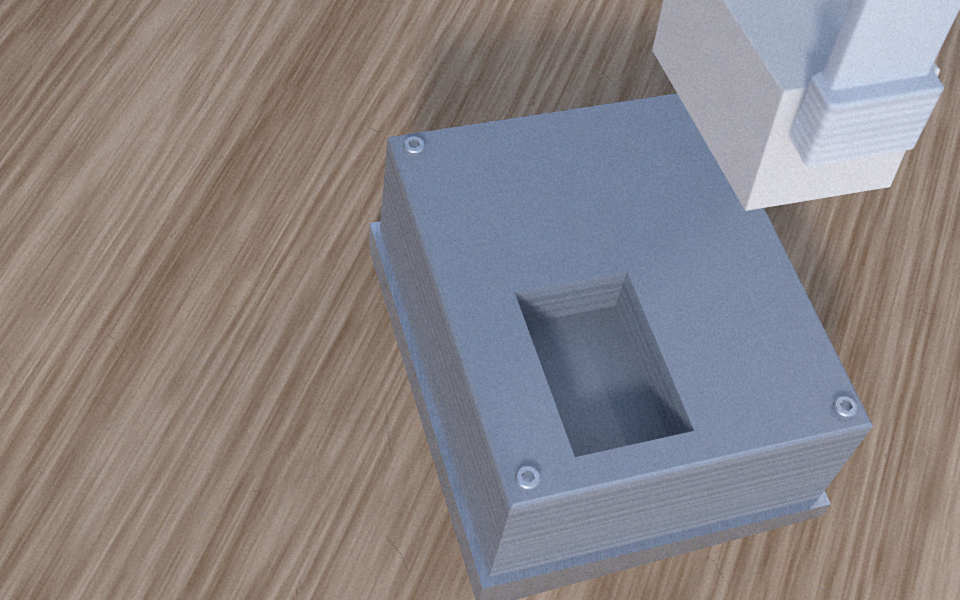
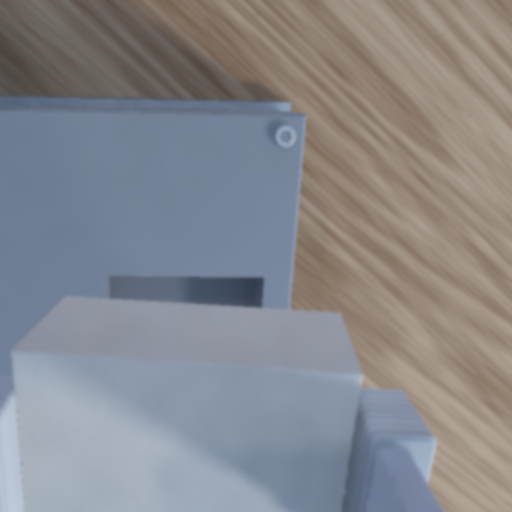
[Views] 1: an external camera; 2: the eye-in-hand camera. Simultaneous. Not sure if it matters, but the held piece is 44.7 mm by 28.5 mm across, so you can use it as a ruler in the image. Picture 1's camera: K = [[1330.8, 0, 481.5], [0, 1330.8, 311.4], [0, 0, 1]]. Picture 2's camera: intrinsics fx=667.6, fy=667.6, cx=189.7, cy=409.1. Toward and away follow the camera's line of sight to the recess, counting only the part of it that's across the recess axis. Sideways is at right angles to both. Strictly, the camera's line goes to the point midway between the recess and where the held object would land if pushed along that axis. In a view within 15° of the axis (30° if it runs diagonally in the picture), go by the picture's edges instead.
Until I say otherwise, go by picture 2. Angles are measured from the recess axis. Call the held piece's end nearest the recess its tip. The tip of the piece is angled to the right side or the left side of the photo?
It is angled to the right side.
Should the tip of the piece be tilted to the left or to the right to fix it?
The tip should be tilted to the left.
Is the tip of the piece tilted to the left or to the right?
The tip is tilted to the right.
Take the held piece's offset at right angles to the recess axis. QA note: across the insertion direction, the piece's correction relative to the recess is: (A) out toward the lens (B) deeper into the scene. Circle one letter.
B
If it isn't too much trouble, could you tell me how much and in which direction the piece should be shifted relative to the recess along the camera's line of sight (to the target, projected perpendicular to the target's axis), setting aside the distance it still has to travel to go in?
16.0 mm away from the camera
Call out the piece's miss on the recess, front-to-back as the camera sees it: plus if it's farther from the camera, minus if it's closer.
-16.0 mm
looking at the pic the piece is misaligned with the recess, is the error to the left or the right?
to the right
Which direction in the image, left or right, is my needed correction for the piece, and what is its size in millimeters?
Left, 1.9 mm
